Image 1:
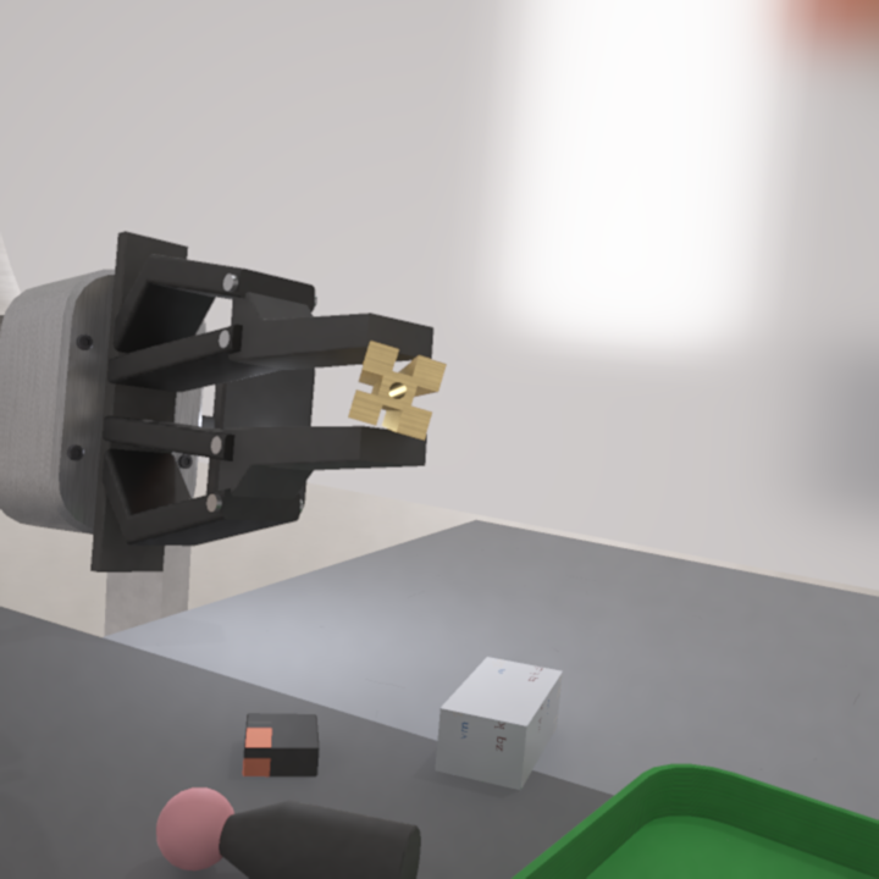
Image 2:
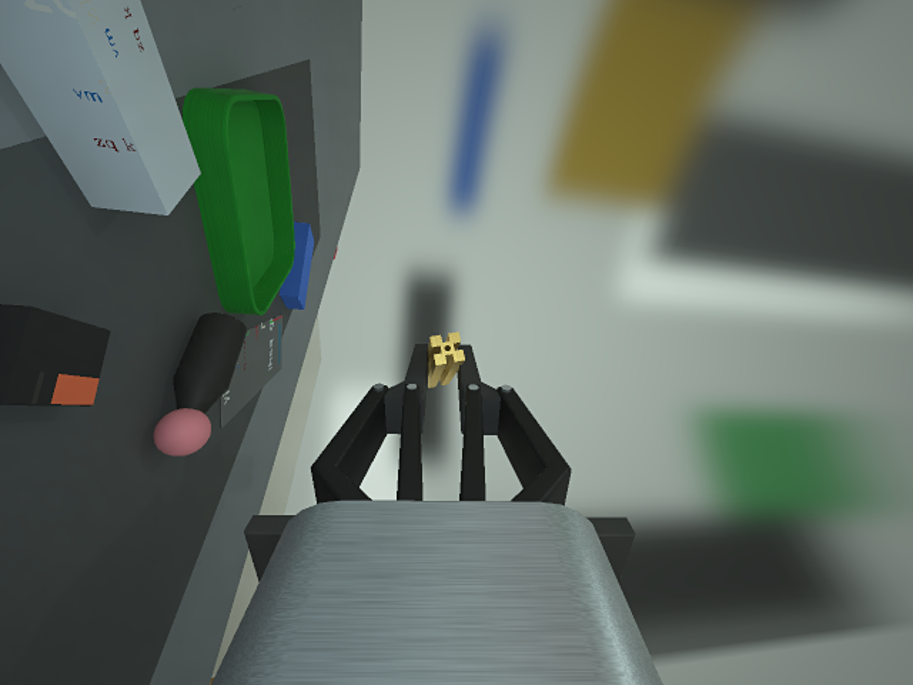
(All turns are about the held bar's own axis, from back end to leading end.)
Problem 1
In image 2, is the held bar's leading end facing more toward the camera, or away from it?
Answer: Away
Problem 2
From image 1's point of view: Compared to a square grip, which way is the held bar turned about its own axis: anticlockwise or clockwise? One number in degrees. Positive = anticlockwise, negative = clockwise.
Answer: -12.5
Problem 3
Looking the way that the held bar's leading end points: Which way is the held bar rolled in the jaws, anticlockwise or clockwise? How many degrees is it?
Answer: 12.5° anticlockwise
